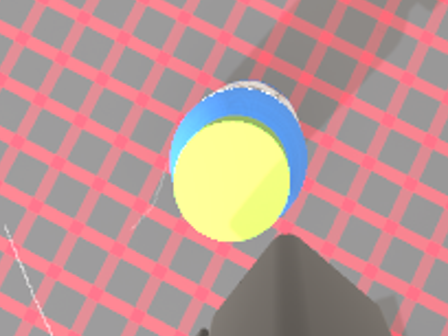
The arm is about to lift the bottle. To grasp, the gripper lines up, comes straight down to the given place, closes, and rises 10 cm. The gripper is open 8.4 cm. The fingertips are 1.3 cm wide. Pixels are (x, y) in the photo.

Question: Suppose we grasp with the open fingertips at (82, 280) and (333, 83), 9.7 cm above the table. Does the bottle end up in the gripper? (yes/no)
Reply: yes
